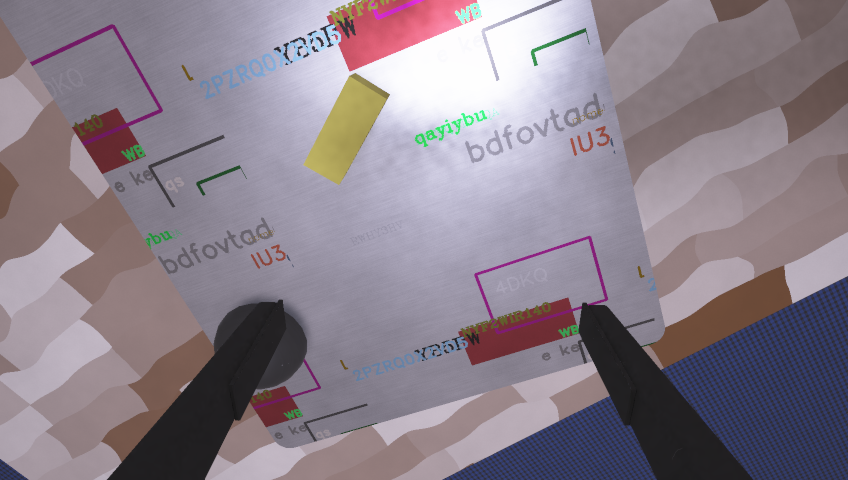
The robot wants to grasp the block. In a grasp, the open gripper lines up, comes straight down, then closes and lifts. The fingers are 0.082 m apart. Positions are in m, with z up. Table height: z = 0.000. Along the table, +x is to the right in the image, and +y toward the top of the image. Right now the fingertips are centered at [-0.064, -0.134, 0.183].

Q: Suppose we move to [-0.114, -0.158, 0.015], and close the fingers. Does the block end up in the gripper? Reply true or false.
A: false
